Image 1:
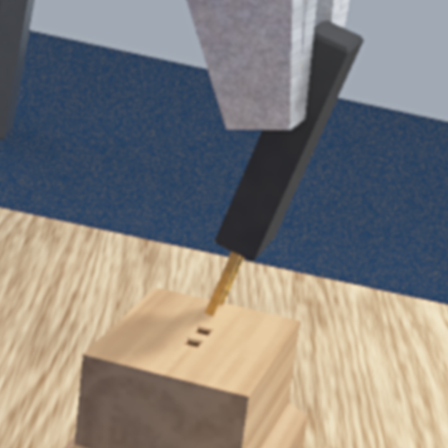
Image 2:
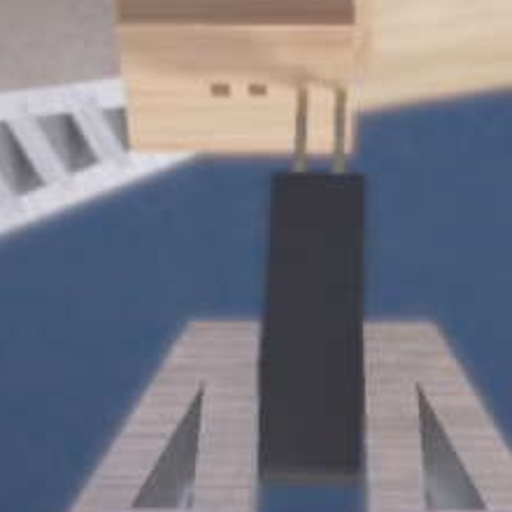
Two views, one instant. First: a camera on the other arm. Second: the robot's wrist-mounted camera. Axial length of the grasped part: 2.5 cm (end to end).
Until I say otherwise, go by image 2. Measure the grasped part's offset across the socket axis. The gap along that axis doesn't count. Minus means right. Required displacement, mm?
6 mm

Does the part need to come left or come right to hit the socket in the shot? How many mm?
Left, 6 mm

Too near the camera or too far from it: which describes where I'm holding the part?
Too near the camera.

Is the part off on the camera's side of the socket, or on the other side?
the camera's side

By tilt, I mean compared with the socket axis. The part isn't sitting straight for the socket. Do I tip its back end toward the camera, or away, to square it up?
Toward

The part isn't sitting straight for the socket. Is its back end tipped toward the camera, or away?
Away
